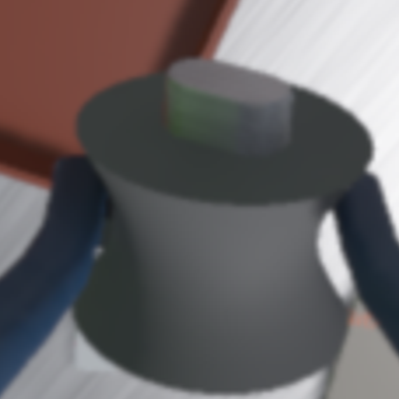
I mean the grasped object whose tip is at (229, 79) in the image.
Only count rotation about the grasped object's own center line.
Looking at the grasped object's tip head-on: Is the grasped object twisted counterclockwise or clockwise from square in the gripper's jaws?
Clockwise
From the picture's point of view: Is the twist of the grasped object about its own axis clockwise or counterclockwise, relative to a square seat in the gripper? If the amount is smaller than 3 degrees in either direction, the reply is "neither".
Clockwise
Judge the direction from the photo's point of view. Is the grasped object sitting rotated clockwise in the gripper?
Yes
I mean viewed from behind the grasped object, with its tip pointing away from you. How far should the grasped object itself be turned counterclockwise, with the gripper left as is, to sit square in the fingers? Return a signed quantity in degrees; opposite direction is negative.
-28
